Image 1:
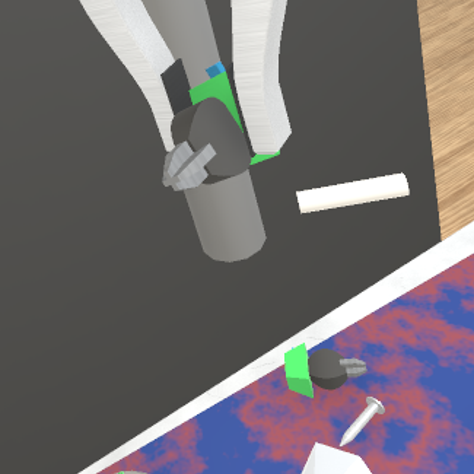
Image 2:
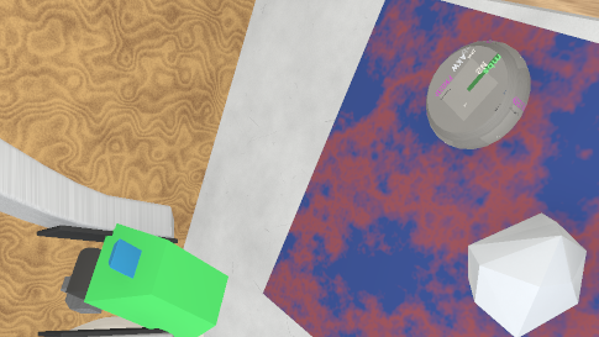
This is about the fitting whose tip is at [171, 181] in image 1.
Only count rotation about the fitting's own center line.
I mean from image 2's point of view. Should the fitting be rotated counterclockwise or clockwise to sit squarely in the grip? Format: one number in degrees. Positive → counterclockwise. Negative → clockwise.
21
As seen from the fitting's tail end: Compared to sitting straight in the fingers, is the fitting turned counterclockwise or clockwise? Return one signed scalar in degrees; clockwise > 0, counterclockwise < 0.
21
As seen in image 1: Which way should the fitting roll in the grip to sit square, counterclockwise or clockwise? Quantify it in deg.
21° clockwise
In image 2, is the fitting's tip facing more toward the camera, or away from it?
away
